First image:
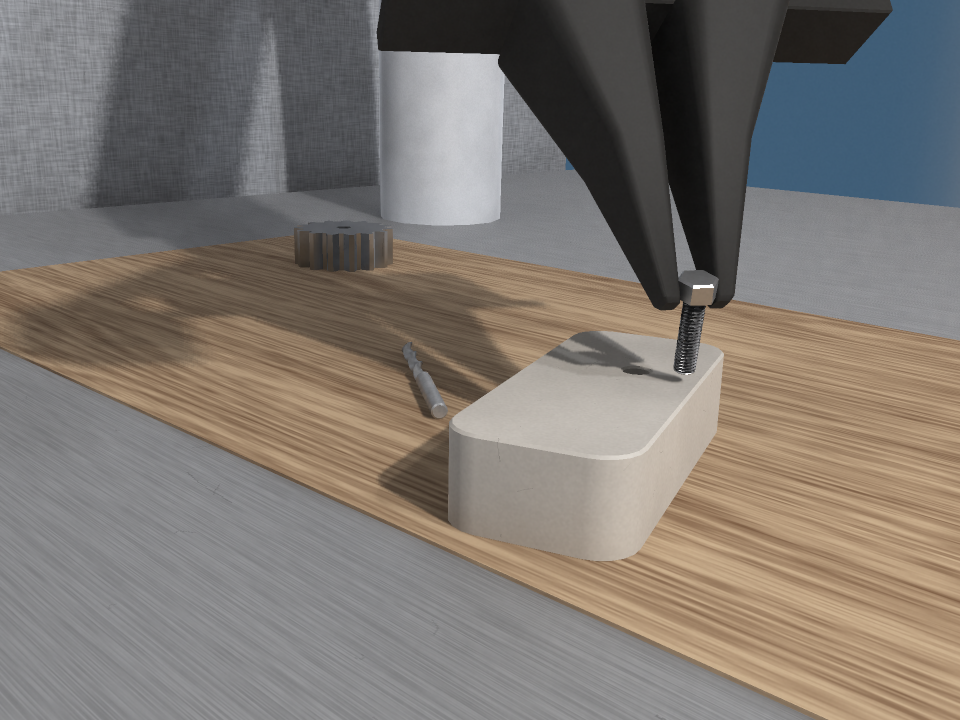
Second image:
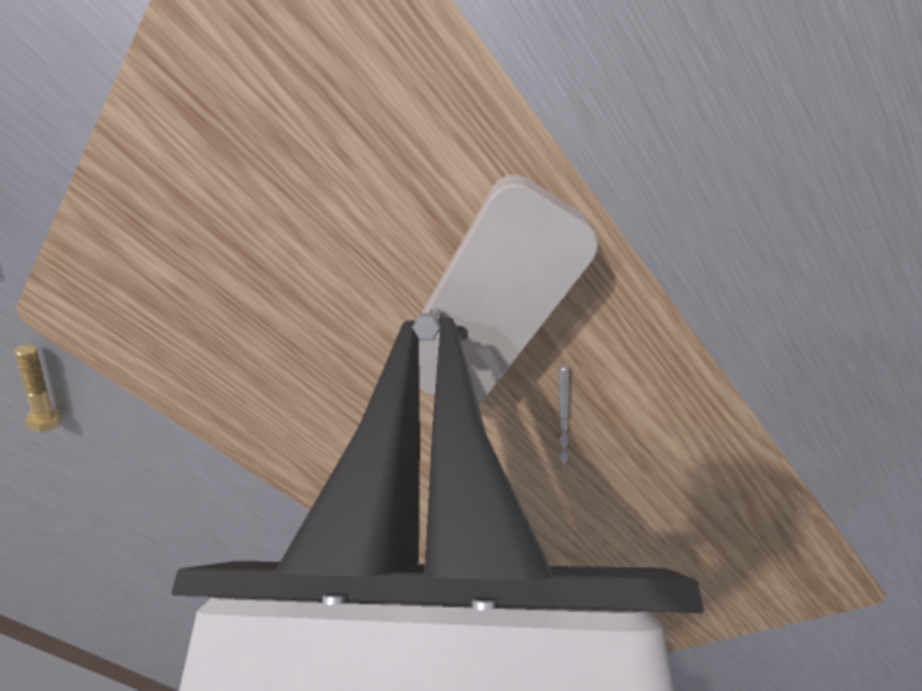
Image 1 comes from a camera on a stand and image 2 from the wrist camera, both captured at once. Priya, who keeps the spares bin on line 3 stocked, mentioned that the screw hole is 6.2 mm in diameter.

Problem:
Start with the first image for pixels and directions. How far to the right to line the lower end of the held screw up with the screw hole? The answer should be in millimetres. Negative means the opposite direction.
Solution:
-10.5
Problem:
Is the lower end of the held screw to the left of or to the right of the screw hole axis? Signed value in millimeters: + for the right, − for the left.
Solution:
10.5
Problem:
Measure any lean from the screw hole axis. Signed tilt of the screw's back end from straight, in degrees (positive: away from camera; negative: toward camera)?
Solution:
-15°
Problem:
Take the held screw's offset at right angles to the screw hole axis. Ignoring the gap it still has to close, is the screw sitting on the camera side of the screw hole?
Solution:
Yes
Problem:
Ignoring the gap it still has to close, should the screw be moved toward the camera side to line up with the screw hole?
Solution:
No
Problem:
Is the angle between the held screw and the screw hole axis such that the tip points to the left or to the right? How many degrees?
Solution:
3 deg left
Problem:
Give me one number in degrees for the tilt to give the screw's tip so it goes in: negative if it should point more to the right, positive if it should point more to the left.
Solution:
-3°
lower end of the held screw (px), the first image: [684, 369]
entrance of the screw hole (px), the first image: [636, 370]
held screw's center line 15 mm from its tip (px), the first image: [693, 309]
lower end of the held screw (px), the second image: [436, 314]
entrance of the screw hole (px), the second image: [460, 333]
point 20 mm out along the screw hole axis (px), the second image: [453, 363]
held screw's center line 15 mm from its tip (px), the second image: [430, 323]
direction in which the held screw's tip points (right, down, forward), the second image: [0.08, -0.27, 0.96]
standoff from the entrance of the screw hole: 3.0 mm
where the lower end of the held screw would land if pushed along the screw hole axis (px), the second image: [437, 310]
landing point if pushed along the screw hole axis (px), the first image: [683, 382]
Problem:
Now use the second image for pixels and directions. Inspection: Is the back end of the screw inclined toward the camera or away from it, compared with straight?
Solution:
The back end is inclined 15° toward the camera.
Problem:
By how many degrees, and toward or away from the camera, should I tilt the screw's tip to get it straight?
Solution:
15 degrees, toward the camera.
